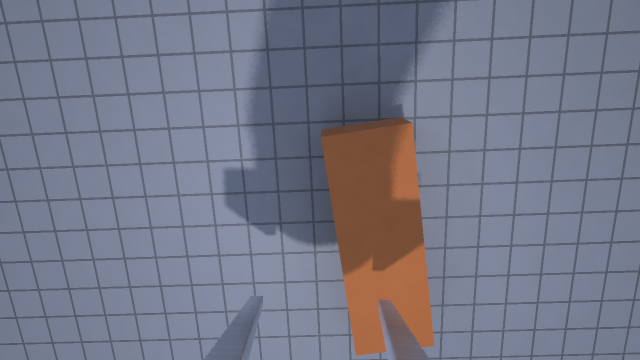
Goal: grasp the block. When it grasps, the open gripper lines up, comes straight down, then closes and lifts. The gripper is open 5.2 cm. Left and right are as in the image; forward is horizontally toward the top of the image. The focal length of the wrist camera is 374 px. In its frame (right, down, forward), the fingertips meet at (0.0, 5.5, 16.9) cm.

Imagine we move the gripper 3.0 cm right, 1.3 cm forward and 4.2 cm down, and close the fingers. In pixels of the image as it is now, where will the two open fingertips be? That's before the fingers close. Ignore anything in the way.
(328, 235) and (423, 238)

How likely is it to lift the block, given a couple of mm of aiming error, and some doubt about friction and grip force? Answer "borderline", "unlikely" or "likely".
likely

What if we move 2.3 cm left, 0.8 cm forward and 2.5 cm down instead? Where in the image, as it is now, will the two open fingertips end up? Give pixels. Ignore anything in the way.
(225, 258) and (326, 261)

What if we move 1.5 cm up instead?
(257, 319) and (382, 323)
